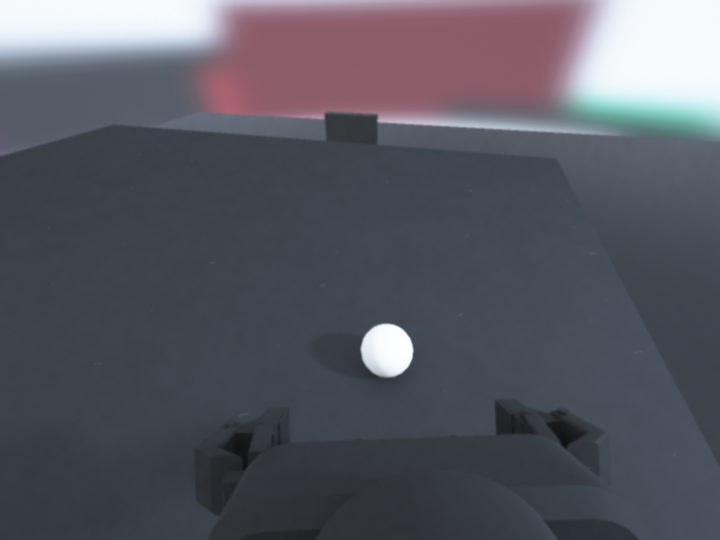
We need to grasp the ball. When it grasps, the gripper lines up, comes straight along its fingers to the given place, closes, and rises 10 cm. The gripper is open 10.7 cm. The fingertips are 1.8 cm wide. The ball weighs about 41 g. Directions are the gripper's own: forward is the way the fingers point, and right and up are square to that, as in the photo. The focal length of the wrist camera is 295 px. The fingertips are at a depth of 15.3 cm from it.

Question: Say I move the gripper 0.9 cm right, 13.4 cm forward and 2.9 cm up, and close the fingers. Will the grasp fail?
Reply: Yes.

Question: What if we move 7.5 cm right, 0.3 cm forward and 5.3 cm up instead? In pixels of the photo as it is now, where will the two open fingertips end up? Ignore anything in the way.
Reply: (429, 317) and (630, 310)

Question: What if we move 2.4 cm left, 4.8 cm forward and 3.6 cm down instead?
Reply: (272, 441) and (429, 436)
